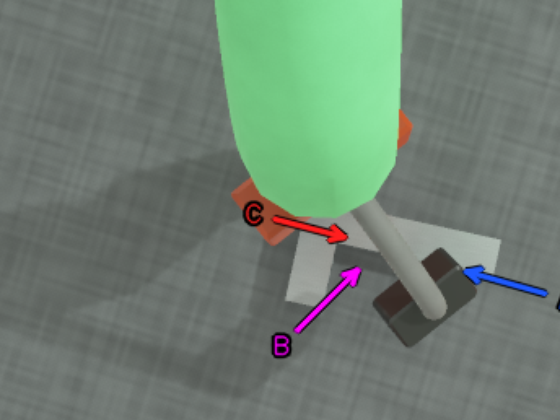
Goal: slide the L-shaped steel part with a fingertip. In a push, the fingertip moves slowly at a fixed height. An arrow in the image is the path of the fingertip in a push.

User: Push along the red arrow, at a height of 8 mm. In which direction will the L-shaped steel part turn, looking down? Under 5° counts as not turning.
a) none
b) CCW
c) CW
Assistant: a
